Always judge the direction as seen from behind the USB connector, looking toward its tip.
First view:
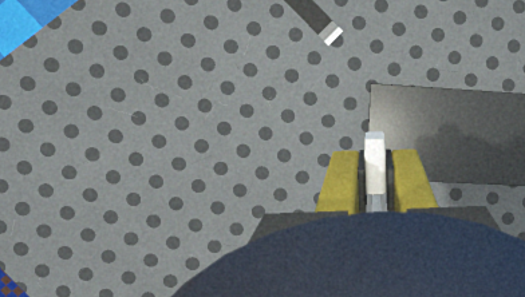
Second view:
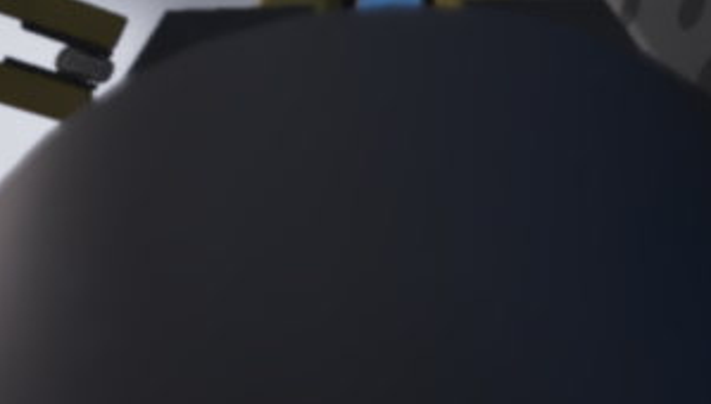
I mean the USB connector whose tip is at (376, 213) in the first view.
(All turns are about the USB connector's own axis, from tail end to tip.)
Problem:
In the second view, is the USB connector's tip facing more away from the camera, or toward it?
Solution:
Toward

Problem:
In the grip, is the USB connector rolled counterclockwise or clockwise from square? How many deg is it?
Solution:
Clockwise, 1 degree
